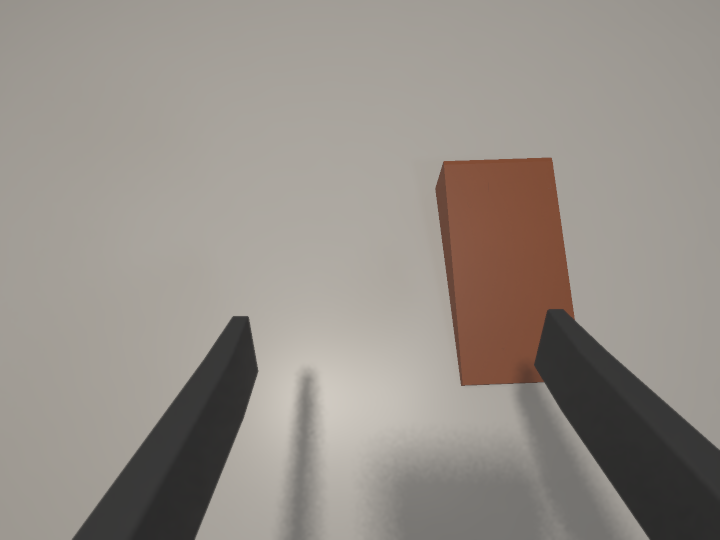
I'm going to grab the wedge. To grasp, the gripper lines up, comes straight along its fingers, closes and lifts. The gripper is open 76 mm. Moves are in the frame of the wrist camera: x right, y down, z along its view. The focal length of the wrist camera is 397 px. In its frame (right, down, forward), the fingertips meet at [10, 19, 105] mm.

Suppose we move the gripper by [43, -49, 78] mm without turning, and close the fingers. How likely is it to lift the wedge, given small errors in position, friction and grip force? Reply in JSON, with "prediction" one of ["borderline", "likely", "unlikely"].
{"prediction": "likely"}
